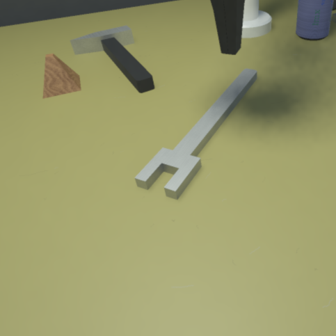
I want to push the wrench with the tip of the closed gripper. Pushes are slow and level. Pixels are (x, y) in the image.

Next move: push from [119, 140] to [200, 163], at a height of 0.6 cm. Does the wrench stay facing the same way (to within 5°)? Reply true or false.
false
